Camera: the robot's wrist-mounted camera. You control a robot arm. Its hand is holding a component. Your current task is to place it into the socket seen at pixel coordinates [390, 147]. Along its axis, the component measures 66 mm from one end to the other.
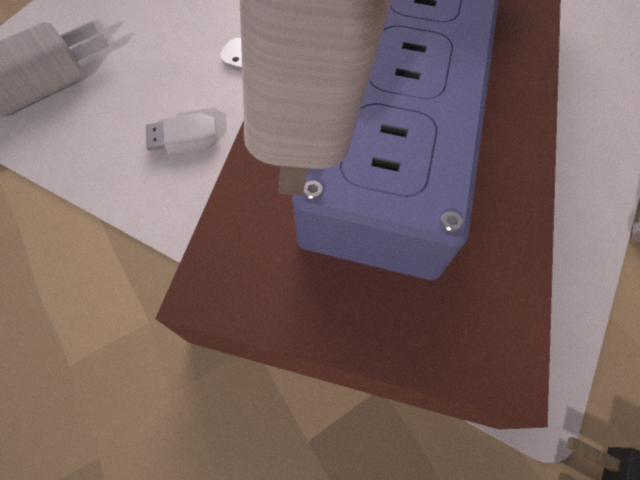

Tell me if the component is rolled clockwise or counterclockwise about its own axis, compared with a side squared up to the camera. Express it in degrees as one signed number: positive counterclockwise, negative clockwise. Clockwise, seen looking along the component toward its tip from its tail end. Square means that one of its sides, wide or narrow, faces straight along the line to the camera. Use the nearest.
4
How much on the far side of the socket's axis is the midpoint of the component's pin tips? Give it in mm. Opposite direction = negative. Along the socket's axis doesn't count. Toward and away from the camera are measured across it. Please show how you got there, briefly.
Tip at (291, 173), socket at (390, 147)
Gap along the axis ≈ 7.8 mm
Pushed straight in, it lands at (293, 189)
Its miss has a component of 49.1 px to the near side
Scale that way ≈ 2.88 px/mm
Offset = 49.1 / 2.88 = 17.0 mm
=> -17.0
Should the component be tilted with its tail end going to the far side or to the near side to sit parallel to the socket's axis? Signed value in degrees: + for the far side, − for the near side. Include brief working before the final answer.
Tip at (291, 173)
30 mm back along its center line: (302, 79)
If it were straight, that would be at (282, 86)
The difference has a component of 9.0 px to the far side
At about 3.76 px/mm, that's 9.0 / 3.76 = 2.4 mm
Its tail end leans asin(2.4 / 30) = 5° that way, so its tip points to the near side
=> -5
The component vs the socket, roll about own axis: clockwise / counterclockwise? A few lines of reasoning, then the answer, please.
Across its tip, its midline runs from (279, 172) to (303, 174)
Matched to the socket, that would run from (280, 169) to (303, 176)
So it's rolled about 15° counterclockwise
=> counterclockwise
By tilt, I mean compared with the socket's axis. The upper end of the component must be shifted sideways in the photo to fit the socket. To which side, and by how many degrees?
Left, 7°
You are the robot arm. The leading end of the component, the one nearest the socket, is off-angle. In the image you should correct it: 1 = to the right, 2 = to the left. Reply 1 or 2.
1
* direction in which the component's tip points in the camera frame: [-0.13, 0.48, 0.86]
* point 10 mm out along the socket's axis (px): (395, 124)
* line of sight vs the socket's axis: 39°
